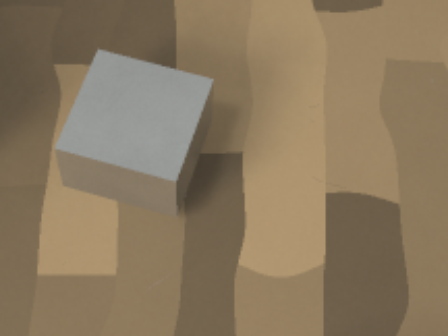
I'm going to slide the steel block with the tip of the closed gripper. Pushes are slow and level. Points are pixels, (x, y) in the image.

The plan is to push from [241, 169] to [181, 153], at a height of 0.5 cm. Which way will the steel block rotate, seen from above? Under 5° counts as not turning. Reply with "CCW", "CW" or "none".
none

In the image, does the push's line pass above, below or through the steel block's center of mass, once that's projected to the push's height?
Through it

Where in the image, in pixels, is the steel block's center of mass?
[137, 133]
